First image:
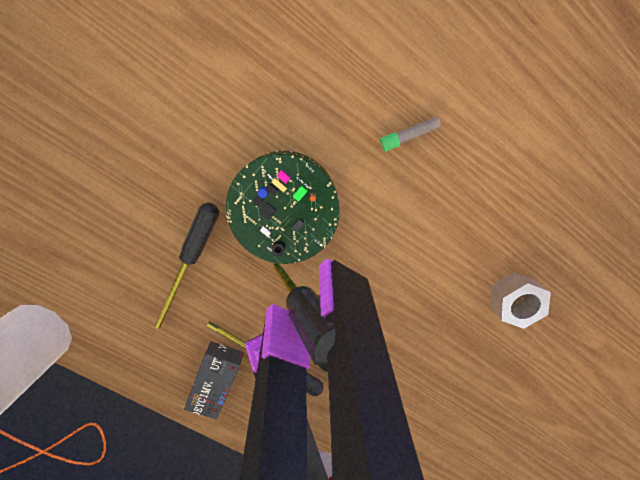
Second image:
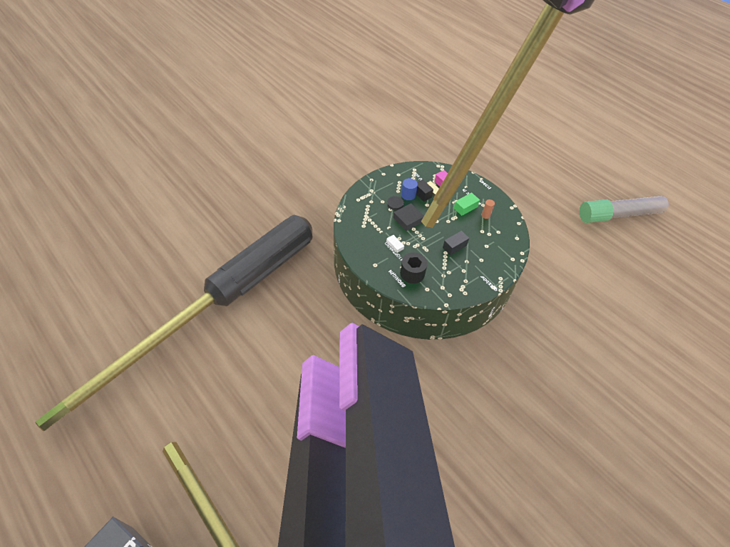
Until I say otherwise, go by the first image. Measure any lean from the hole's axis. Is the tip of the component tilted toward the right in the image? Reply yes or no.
no
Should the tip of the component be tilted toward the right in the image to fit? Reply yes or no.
yes
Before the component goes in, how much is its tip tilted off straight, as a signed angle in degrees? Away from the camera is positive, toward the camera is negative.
+17°
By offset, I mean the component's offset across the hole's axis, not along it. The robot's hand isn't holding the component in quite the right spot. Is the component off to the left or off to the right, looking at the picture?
It's off to the right.
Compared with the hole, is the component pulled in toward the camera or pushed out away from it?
Pushed out
